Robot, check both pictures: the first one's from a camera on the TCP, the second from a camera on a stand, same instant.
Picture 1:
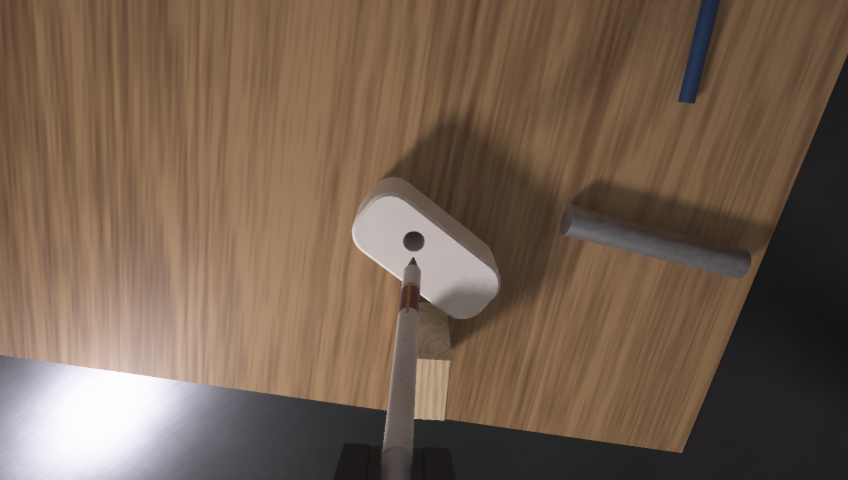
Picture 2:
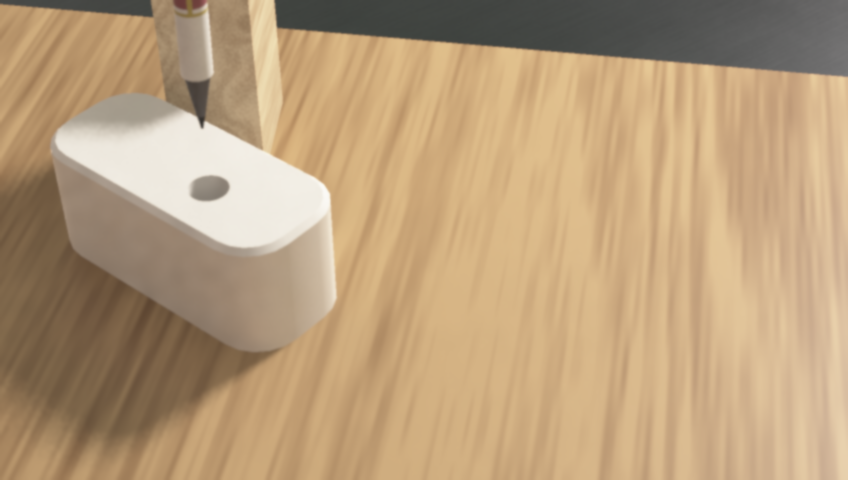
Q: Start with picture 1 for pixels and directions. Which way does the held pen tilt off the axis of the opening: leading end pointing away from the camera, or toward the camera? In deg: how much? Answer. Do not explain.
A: 2 degrees toward
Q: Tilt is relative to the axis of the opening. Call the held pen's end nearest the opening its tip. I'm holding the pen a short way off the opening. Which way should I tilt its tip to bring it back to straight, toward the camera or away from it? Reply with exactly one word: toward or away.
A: away
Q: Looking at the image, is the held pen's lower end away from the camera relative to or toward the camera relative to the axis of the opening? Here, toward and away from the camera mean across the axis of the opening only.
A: away
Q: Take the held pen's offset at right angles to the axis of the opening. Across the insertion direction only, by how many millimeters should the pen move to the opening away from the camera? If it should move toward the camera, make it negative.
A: -1.7 mm
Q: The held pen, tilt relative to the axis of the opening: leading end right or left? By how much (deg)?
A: 1 degree right
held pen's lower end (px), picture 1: [413, 257]
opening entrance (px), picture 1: [413, 241]
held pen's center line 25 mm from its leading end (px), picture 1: [411, 284]
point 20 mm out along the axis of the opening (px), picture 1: [413, 257]
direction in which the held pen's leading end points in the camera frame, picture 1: [0.02, -0.38, 0.93]
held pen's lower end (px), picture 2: [202, 128]
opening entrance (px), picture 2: [208, 188]
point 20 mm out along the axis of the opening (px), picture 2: [199, 117]
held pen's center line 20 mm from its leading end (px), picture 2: [194, 51]
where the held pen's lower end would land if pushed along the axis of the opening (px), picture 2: [209, 183]
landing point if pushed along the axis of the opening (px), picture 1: [413, 244]
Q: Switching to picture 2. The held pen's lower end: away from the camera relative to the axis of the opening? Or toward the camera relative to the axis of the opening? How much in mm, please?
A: 1.6 mm away
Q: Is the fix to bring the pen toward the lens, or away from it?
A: Toward the lens, 1.6 mm.
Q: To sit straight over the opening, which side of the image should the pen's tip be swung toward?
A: Right
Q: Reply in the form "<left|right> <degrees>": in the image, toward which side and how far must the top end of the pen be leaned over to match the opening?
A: left 2
